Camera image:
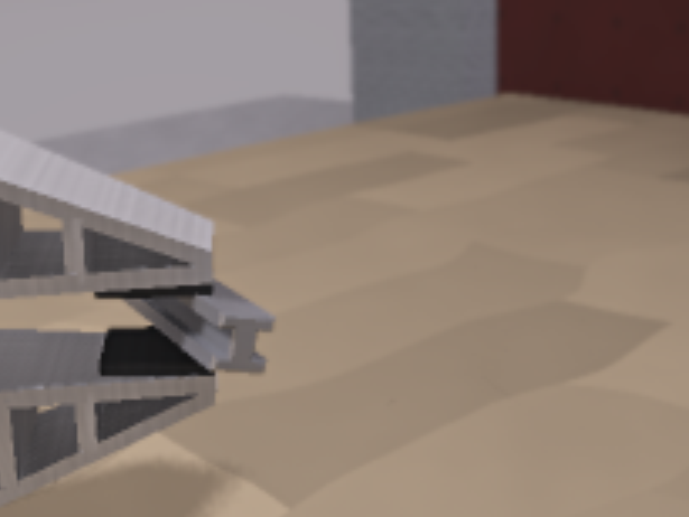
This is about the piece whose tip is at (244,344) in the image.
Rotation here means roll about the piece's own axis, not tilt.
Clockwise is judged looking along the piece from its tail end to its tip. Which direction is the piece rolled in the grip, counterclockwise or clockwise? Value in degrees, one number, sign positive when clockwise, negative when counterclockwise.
-14.9

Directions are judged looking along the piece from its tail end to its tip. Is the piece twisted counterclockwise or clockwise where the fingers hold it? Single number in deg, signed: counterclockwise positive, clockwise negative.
14.9

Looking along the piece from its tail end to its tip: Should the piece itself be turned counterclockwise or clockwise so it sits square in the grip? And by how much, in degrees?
Clockwise, 14.9°
